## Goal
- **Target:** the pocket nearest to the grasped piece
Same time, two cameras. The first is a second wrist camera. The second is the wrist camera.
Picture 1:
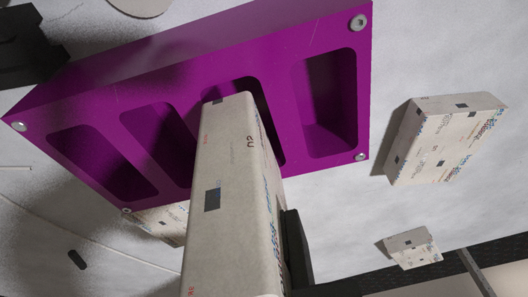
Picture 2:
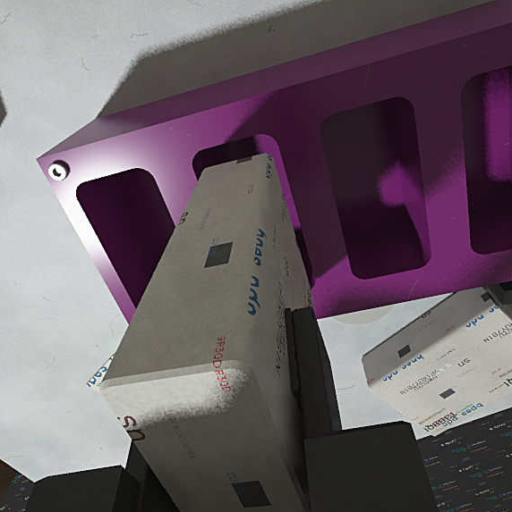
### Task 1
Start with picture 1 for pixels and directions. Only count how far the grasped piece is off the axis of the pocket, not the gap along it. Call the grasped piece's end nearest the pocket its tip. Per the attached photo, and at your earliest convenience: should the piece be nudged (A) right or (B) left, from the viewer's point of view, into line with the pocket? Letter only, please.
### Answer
A

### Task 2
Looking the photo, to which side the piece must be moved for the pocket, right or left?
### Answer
Right

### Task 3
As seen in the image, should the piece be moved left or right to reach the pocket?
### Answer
Right

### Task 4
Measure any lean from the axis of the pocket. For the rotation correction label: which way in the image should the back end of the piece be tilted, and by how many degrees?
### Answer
Left, 2.3°

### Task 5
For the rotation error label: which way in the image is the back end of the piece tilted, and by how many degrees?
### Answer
Right, 2.3°

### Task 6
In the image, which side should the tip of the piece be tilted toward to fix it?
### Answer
Right
